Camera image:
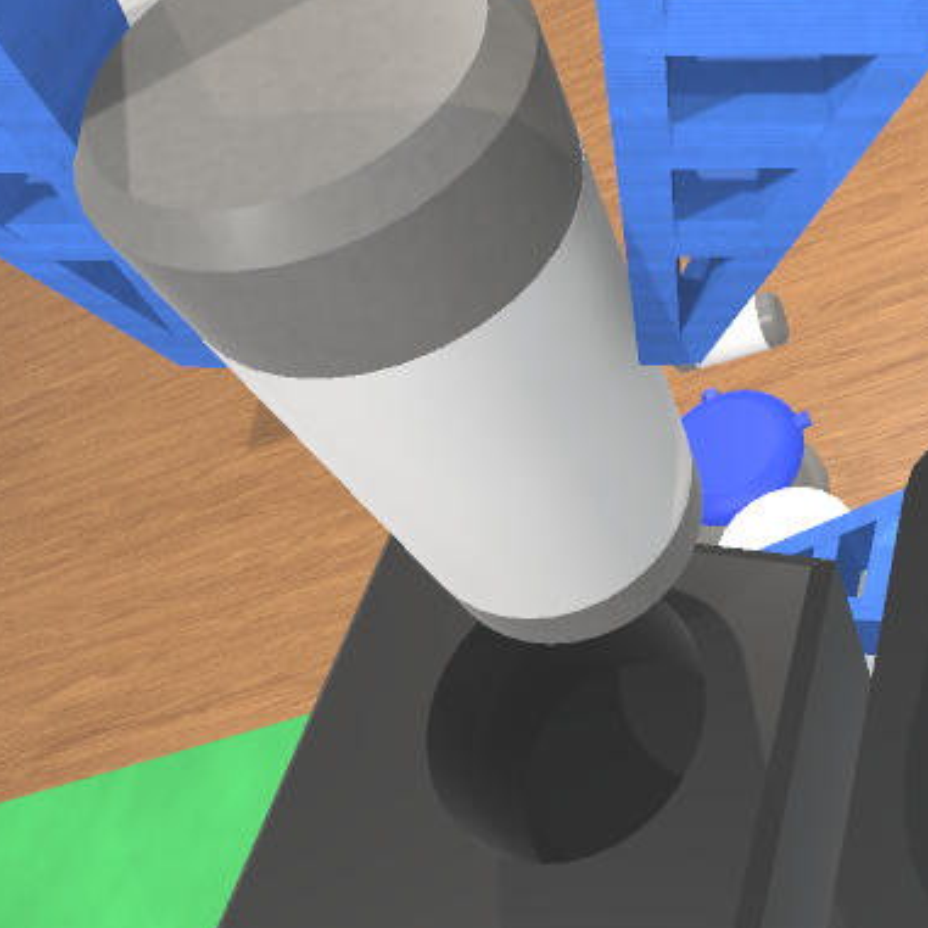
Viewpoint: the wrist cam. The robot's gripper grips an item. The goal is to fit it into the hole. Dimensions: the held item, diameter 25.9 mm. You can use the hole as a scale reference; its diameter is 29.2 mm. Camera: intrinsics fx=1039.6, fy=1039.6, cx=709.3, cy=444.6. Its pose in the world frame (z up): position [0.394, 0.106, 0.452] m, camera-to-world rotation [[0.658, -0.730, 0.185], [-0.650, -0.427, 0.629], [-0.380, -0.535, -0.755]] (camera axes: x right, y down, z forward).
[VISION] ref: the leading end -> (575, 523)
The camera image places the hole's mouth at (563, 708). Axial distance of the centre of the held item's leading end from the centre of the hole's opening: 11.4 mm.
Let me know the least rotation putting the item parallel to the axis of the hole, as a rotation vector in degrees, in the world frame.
[-4, -1, 0]
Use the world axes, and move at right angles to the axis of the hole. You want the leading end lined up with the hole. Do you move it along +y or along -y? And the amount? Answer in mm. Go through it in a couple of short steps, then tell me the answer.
Move right ≈ -4.3 mm, along [0.70, -0.70, -0.16]
Move down in the image ≈ 14.4 mm, along [-0.71, -0.70, -0.04]
y: -4.3 × -0.7 + 14.4 × -0.7 = -7.1 mm
Answer: 7.1 mm -y
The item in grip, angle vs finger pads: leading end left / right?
Right
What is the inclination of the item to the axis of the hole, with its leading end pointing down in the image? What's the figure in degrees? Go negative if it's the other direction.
-2
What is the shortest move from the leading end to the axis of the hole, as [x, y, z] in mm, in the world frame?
[-13.2, -7.1, 0.1]
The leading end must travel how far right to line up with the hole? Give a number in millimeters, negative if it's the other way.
-4.3
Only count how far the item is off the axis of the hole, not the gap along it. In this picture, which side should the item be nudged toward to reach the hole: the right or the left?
It should be nudged toward the left.
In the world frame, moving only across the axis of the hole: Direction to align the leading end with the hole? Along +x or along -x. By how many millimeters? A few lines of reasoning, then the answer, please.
Move right ≈ -4.3 mm, along [0.70, -0.70, -0.16]
Move down in the image ≈ 14.4 mm, along [-0.71, -0.70, -0.04]
x: -4.3 × 0.7 + 14.4 × -0.71 = -13.2 mm
Answer: 13.2 mm -x
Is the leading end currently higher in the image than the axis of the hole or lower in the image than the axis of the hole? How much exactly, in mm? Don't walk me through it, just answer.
14.4 mm higher
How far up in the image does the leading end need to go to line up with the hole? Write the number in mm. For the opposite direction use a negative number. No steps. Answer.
-14.4
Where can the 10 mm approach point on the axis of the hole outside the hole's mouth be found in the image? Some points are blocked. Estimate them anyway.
(525, 673)
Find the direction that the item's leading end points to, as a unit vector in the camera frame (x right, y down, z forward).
[0.16, 0.50, 0.85]
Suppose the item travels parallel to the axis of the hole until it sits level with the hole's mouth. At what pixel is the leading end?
(611, 573)
